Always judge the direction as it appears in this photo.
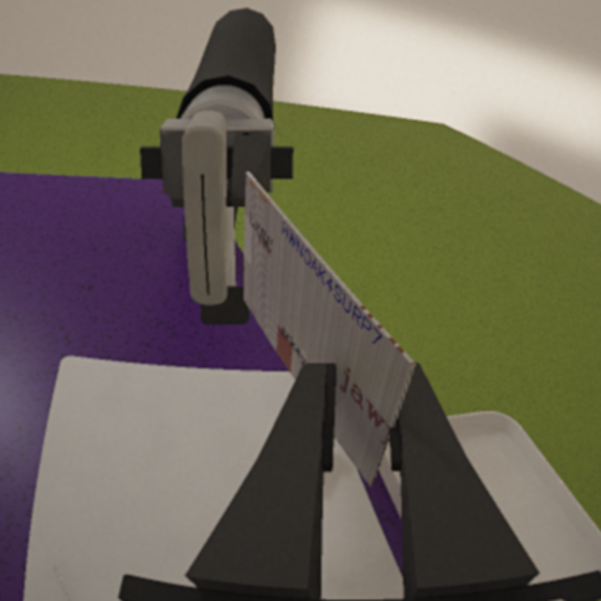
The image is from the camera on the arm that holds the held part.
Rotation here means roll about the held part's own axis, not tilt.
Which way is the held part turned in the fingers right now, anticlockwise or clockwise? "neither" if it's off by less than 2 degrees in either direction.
clockwise

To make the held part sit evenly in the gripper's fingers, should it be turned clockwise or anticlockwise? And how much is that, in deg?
anticlockwise, 10 degrees
